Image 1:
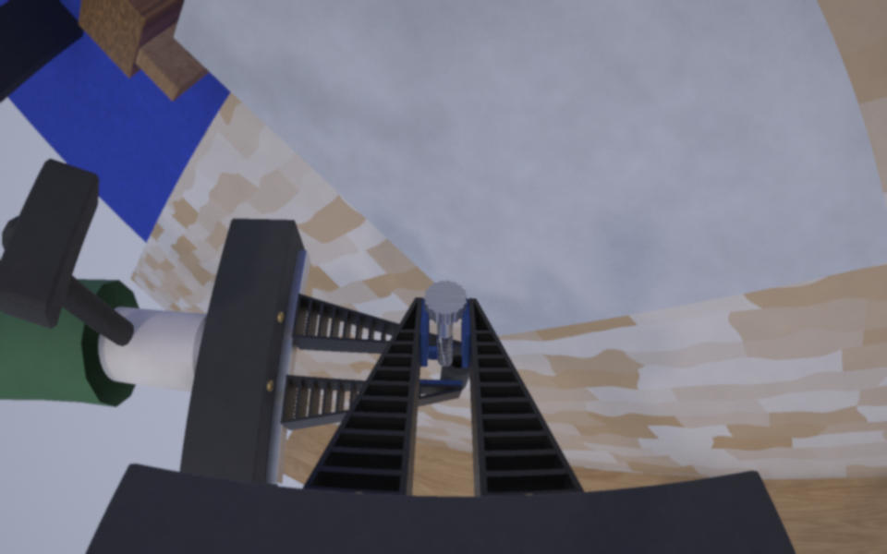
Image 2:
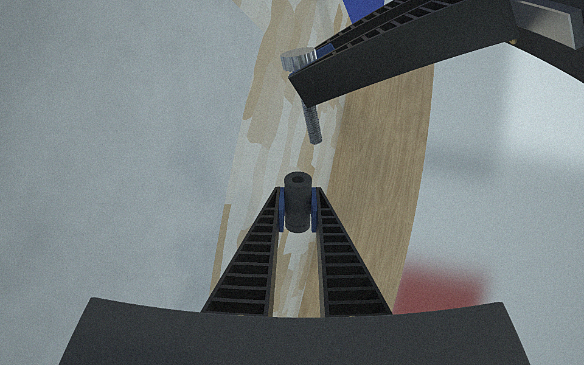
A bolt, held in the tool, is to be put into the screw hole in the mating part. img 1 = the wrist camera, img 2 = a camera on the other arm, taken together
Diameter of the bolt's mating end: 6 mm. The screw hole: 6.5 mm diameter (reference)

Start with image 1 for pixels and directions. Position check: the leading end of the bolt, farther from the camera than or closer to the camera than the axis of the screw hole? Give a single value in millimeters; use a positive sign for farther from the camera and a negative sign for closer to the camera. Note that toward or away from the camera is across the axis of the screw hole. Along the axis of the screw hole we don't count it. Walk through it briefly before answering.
Image 1: tip at (444, 360), screw hole at (458, 361)
Image 2: tip at (316, 141), screw hole at (298, 178)
Let g be the gap along the axis, d the offset away from image 1's camera, and s the offset to the right in image 1
s ≈ -5.6 mm
In image 1 it looks -1.1 mm out along the axis: 0.32 g + 0.95 d + 0.04 s = -1.1
In image 2 it looks 16.8 mm out along the axis: 0.84 g + 0.09 d + 0.54 s = 16.8
Solving: g = 24.6 mm, d = -9.2 mm
Final answer: -9.2
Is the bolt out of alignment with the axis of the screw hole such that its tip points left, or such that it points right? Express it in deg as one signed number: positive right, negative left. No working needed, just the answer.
5
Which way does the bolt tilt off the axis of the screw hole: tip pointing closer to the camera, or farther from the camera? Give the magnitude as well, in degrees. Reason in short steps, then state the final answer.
Tip at (444, 360)
30 mm back along its center line: (445, 317)
If it were straight, that would be at (448, 333)
The difference has a component of 15.6 px farther from the camera
At about 2.65 px/mm, that's 15.6 / 2.65 = 5.9 mm
Its tail end leans asin(5.9 / 30) = 11° that way, so its tip points closer to the camera
Final answer: closer, 11°
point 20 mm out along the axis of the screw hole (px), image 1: (461, 346)
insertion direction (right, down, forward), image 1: [-0.04, 0.47, 0.88]
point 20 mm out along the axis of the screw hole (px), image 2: (298, 143)
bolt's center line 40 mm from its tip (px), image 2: (298, 56)
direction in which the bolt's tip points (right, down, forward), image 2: [0.21, 0.79, 0.58]
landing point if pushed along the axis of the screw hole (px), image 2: (314, 186)
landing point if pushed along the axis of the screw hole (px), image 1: (442, 377)
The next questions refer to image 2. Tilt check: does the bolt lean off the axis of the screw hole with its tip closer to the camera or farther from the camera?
farther
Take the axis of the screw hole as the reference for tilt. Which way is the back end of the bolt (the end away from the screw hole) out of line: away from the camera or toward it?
Toward it
